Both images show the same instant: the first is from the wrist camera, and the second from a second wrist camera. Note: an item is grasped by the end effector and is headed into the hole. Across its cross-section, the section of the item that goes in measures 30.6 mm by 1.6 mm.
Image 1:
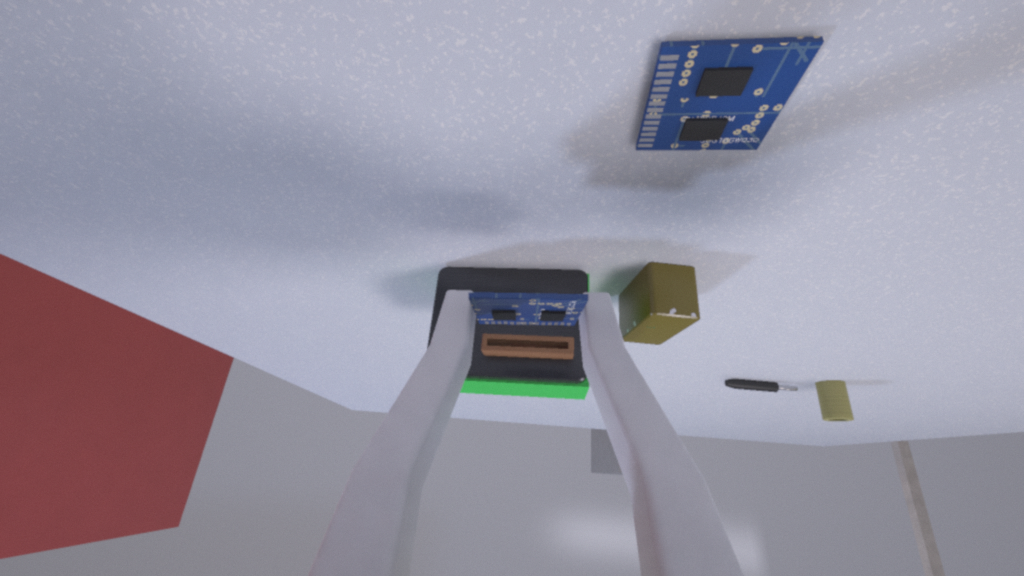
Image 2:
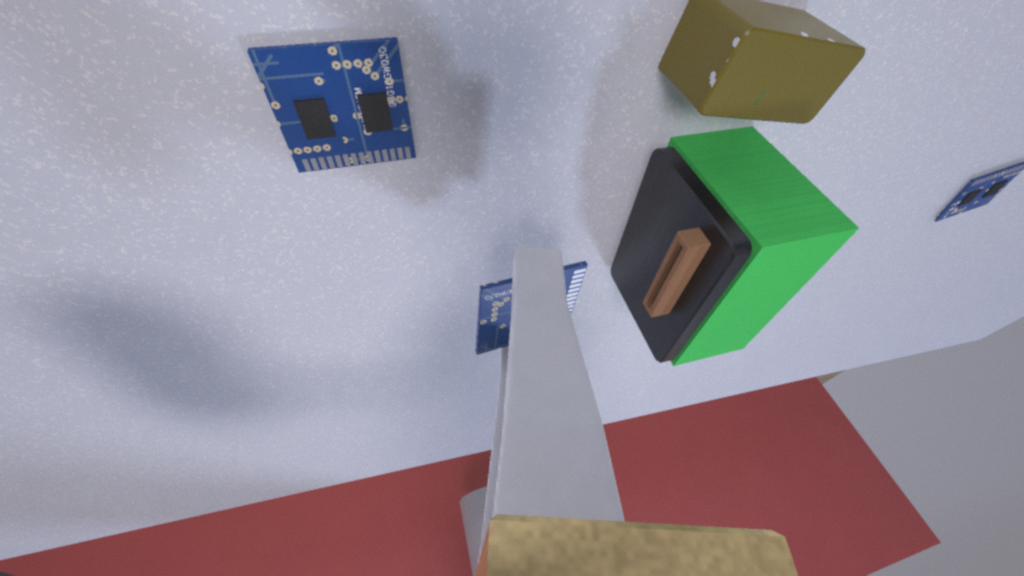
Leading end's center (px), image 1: (526, 322)
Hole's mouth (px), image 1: (527, 343)
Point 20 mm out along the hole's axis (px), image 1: (523, 327)
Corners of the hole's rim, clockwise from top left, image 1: (487, 338), (568, 341), (568, 349), (486, 345)
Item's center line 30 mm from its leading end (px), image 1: (528, 297)
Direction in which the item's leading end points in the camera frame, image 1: [0.02, 0.29, 0.96]
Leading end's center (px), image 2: (575, 297)
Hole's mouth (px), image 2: (662, 278)
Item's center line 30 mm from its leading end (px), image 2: (480, 322)
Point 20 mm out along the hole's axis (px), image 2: (605, 290)
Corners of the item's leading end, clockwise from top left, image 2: (585, 260), (588, 264), (566, 329), (564, 325)
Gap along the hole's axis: 31 mm
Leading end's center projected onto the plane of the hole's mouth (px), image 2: (666, 278)
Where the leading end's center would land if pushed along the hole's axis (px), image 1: (531, 348)
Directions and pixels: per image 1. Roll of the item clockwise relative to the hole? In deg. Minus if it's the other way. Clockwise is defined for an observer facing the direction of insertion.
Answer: -2.3
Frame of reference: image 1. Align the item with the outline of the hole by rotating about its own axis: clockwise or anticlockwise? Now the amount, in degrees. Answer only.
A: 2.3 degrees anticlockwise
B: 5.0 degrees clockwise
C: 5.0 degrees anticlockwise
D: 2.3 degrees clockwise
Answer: D
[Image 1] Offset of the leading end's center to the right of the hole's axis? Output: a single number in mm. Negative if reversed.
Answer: +1
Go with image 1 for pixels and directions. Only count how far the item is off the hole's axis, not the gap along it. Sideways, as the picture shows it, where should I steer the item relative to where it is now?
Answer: Further left
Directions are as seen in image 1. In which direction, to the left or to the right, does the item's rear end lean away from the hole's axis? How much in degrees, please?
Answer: Right, 2.7 degrees
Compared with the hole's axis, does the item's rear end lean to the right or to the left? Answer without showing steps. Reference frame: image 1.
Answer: Right
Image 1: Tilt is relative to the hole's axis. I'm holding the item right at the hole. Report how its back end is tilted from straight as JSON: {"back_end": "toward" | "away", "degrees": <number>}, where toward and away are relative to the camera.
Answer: {"back_end": "toward", "degrees": 7.1}
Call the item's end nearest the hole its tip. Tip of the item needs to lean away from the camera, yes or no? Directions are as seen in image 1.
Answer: No
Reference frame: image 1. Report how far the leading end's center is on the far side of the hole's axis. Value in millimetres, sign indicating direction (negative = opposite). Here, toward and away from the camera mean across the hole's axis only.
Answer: -2
